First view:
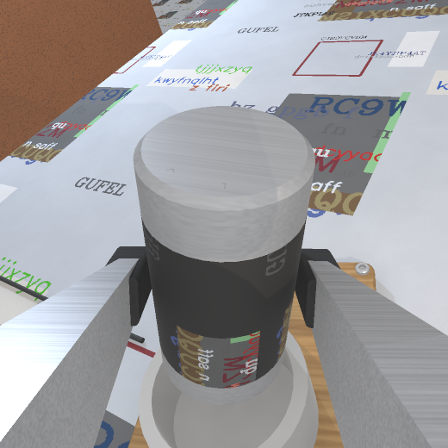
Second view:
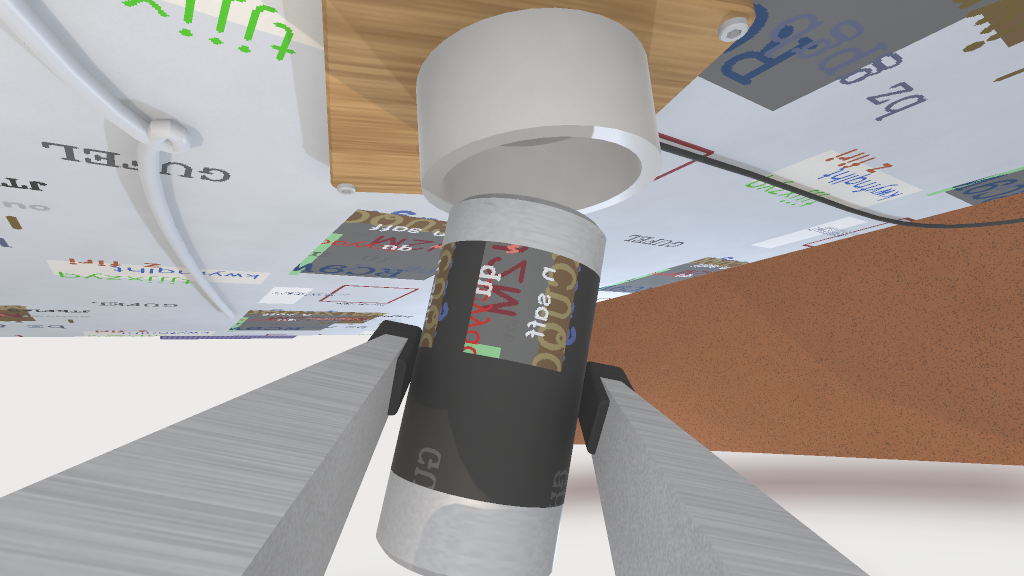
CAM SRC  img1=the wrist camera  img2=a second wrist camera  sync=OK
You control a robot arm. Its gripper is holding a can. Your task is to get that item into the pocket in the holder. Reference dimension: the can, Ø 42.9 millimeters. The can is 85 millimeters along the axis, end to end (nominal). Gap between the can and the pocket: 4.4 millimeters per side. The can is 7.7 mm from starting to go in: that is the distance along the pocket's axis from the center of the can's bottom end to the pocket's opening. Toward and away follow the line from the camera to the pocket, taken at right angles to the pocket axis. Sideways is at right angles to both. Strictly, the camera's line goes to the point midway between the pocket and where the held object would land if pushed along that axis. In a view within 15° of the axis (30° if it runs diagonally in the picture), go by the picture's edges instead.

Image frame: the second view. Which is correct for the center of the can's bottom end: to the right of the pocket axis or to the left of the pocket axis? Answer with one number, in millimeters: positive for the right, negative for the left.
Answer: -4.2
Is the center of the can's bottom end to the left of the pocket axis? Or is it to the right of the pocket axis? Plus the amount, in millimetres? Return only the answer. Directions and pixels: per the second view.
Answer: left, 4.2 mm
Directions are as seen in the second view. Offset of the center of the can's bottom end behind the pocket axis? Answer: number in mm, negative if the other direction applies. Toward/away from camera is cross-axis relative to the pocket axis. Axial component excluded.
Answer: 7.7
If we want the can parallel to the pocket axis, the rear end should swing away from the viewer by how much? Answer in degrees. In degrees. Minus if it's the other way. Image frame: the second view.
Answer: 2
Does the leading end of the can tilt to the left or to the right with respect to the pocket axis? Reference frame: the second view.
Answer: right
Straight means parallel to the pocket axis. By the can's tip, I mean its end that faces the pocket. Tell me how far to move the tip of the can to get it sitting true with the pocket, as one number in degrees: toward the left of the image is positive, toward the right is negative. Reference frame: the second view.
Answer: 16°
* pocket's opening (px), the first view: [220, 382]
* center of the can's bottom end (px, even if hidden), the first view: [222, 348]
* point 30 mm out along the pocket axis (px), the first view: [194, 336]
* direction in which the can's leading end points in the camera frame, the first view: [-0.02, 0.77, 0.63]
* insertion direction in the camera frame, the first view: [0.25, 0.74, 0.63]
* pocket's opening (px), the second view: [540, 184]
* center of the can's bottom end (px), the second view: [528, 223]
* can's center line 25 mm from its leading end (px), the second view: [511, 312]
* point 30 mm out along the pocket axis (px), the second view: [551, 297]
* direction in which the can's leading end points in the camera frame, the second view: [0.19, -0.96, 0.20]
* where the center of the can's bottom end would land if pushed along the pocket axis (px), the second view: [526, 196]
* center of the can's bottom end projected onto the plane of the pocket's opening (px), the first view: [228, 359]
